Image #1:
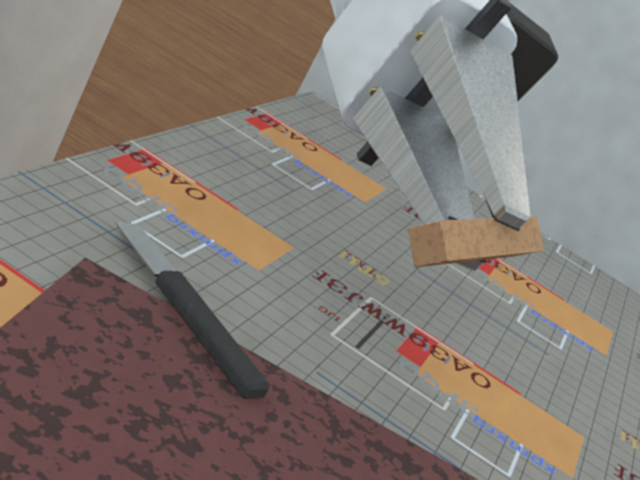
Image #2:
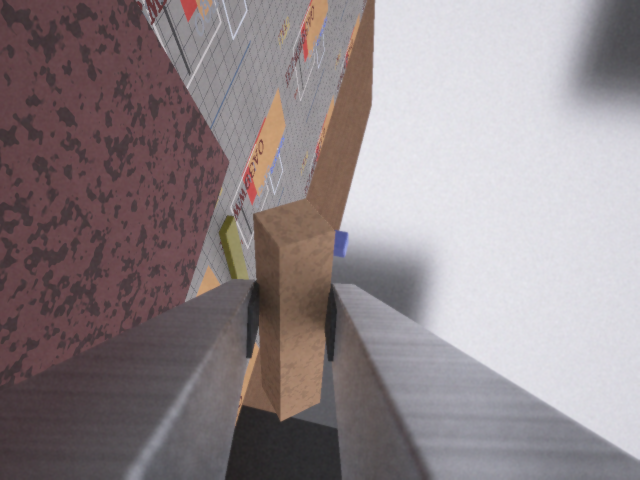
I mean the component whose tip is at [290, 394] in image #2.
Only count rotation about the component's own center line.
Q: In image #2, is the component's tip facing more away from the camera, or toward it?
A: Away
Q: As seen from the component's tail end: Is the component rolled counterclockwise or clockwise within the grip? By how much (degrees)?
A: 29° counterclockwise
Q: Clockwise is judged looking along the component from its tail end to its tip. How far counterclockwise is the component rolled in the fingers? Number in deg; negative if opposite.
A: 29
